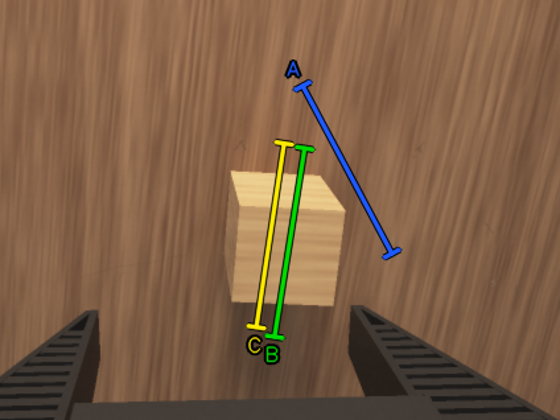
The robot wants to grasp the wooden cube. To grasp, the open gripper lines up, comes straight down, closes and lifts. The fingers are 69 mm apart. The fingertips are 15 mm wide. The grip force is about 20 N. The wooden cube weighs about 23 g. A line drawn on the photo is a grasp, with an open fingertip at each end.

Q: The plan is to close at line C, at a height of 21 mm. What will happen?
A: It's held firmly, and lifts cleanly.
